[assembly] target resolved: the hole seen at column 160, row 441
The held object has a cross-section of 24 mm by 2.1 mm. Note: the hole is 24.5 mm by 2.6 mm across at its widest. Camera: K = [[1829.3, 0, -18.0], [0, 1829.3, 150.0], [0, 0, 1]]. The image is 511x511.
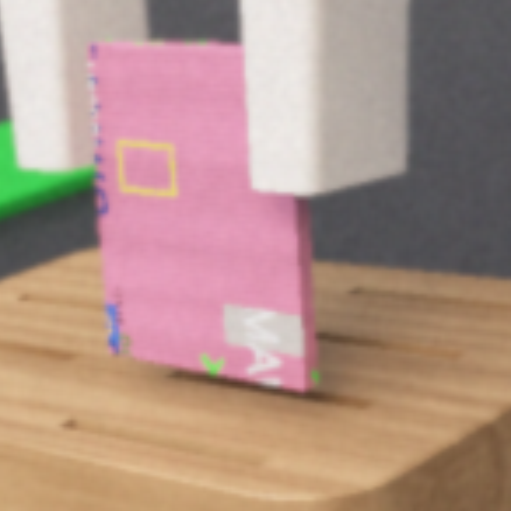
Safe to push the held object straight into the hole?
No. Swing the held object's back end 3 deg left, pivoting on its leading end. Move the held object 5.4 mm left and 9.8 mm closer to the camera. Then slide it straight in.
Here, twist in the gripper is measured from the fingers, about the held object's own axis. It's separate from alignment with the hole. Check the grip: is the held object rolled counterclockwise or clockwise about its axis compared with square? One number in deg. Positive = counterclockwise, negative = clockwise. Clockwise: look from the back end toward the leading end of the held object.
+6
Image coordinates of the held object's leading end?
[209, 369]
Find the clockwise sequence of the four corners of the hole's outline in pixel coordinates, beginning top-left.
[56, 426], [74, 418], [275, 457], [257, 466]
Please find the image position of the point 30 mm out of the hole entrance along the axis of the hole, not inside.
[123, 125]
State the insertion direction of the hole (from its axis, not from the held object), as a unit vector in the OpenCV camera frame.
[0.13, 0.98, 0.17]
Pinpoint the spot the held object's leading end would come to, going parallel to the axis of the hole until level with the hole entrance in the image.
[213, 401]
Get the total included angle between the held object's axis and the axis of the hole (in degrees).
3
